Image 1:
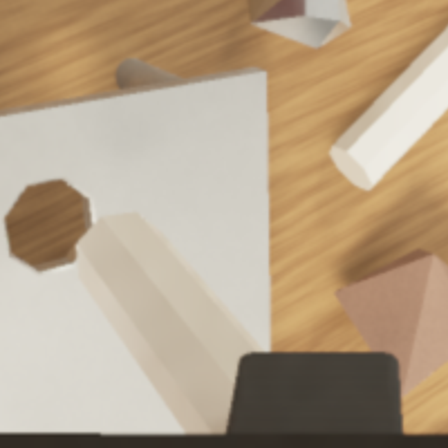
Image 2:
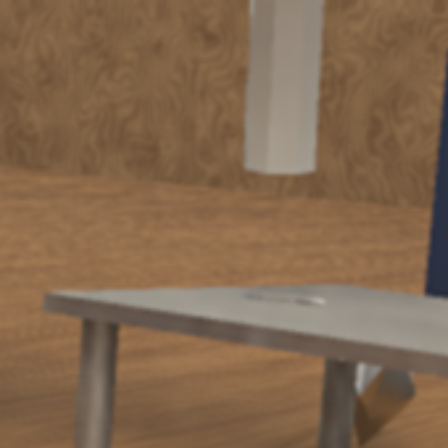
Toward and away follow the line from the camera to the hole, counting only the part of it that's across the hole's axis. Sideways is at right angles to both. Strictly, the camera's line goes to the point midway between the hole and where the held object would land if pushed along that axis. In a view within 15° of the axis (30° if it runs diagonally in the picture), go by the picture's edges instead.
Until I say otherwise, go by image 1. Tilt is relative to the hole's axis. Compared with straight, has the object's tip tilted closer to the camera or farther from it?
Farther from the camera.
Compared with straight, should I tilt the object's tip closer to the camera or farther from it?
Closer to the camera.
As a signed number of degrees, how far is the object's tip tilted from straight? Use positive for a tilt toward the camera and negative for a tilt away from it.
-3°
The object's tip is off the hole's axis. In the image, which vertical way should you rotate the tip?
Down
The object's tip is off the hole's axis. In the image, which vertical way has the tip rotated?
Up
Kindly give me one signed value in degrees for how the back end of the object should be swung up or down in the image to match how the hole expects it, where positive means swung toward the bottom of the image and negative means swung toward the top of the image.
-10°
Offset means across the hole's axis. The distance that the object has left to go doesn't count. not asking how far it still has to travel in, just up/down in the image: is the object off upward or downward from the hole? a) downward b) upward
b
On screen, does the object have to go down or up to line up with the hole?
Down
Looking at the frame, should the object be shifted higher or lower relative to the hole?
Lower
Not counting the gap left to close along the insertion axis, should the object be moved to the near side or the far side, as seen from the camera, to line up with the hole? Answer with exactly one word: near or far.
far
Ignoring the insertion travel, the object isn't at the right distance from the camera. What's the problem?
It's too close to the camera.
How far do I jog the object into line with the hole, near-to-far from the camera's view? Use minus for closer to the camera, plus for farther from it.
+2 mm
